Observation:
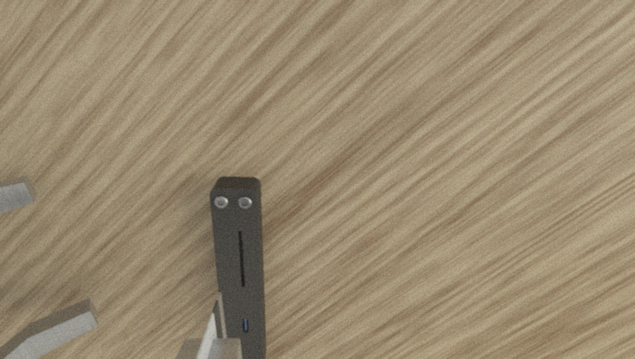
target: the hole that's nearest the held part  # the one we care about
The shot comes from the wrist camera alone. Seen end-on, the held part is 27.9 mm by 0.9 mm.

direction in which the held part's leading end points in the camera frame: [0.00, -0.40, 0.92]
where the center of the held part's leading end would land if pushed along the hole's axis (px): [238, 273]
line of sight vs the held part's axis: 45°
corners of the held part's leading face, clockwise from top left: [218, 293], [221, 293], [228, 351], [226, 351]
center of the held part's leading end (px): [223, 323]
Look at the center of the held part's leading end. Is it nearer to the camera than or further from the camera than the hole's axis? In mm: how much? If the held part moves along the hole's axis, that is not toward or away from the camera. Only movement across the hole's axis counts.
7.0 mm further
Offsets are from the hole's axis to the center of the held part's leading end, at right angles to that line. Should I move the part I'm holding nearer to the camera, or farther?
I should move it nearer.
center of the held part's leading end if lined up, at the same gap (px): [226, 308]
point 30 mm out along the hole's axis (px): [226, 310]
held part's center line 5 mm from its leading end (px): [220, 333]
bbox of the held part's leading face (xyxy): [218, 293, 228, 351]
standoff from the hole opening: 29.0 mm
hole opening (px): [241, 260]
